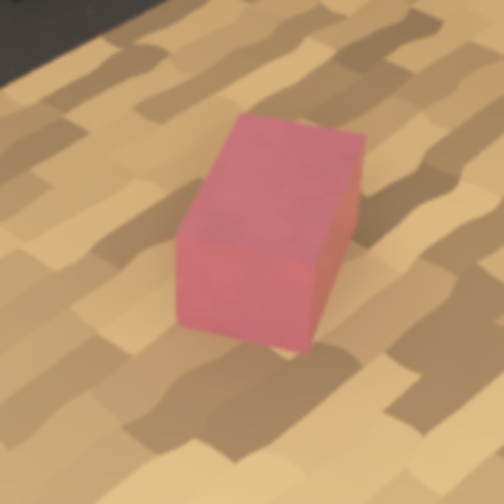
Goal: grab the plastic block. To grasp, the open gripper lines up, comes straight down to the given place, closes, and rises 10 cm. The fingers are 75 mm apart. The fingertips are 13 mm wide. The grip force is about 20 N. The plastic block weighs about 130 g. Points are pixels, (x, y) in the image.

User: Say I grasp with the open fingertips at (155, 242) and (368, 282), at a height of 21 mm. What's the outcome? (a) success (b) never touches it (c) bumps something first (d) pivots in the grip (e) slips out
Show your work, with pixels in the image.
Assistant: Way in: clear.
The fingers overlap it by 20 mm from their tips.
Width at the pads: 46 mm
Once gripped, the pads press on it head-on.
Weight: about 130 g
Center of mass: (272, 229), 20 mm horizontally from the middle of where it's gripped
The pads can hold that.
Answer: a
